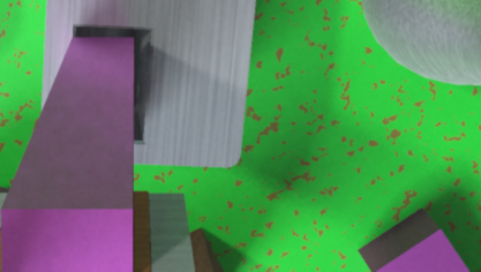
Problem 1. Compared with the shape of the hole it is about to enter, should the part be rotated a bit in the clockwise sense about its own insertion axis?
Yes
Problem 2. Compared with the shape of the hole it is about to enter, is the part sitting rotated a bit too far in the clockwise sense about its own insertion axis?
No
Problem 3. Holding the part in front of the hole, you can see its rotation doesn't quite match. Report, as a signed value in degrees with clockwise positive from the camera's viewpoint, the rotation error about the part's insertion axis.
-4 degrees
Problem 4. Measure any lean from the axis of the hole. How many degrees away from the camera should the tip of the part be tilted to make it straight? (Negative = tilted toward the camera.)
-5°
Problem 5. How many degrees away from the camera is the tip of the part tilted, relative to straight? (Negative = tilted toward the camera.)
5°
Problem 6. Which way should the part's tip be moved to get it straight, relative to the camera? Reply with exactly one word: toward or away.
toward
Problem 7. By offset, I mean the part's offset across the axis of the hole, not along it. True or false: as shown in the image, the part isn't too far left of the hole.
False
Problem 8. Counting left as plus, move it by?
-1.9 mm
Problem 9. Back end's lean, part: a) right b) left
b
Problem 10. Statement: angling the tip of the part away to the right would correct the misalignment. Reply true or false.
false
